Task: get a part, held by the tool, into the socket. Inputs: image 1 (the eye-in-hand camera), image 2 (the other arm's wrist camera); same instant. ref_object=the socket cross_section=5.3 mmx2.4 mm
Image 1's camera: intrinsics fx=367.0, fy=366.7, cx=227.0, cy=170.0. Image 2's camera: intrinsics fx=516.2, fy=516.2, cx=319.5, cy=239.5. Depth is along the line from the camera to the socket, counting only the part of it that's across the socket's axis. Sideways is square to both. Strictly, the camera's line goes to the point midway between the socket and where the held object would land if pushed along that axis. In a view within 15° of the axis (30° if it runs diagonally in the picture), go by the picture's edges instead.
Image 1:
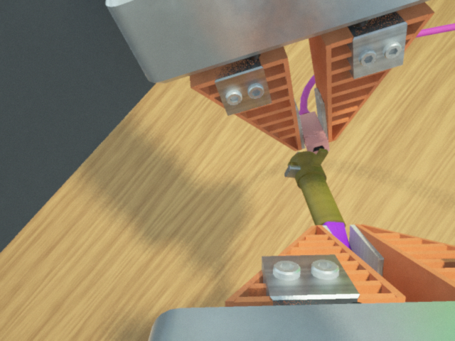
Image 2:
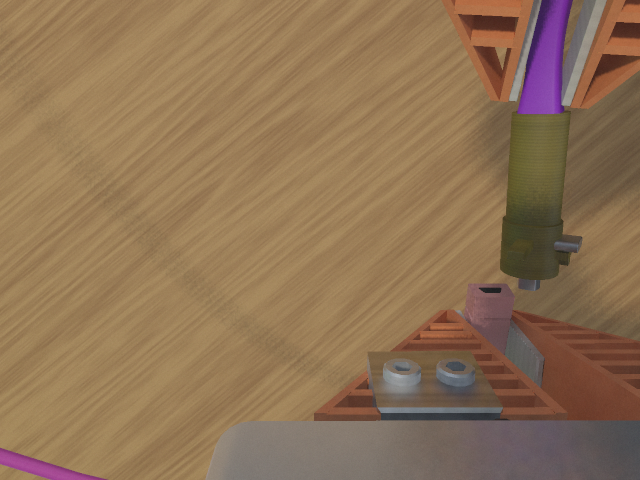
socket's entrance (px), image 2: x=491, y=290
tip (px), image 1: x=300, y=153
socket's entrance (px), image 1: x=318, y=148
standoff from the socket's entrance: 1 mm
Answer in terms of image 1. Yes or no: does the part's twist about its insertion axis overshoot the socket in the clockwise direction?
Yes
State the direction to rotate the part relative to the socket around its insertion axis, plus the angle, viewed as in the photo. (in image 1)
counterclockwise, 33°
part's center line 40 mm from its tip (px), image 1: x=331, y=228
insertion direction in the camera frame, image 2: [0.01, 0.91, 0.42]
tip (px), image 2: x=527, y=288
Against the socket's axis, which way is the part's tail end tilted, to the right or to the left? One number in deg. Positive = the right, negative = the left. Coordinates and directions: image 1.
+3
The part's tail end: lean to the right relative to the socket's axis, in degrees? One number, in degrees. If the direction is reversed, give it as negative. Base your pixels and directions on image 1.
+3
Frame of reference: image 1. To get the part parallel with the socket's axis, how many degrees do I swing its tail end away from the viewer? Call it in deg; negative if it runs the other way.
-6
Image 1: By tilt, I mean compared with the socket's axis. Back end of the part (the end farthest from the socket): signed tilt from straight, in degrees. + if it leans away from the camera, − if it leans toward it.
6°
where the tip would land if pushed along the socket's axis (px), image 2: x=526, y=290
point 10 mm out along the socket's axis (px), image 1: x=324, y=163
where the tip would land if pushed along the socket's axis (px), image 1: x=300, y=152
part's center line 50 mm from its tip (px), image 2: x=544, y=59
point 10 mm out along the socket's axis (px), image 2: x=497, y=251
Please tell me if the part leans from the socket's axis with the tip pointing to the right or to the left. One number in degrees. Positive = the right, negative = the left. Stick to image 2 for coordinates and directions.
+5
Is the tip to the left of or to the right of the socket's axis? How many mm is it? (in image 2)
right, 8 mm
